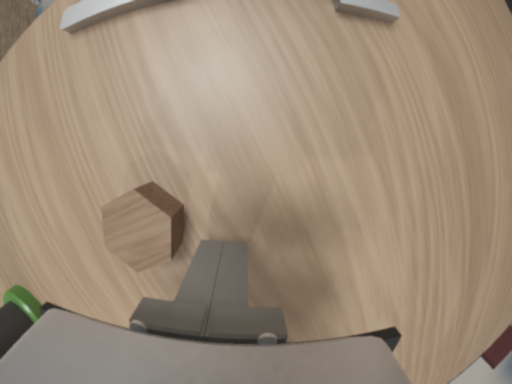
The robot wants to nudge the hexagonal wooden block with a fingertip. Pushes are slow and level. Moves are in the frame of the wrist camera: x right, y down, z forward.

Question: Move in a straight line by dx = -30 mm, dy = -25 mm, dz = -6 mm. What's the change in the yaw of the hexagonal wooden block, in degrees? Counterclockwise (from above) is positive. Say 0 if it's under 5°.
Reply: 22
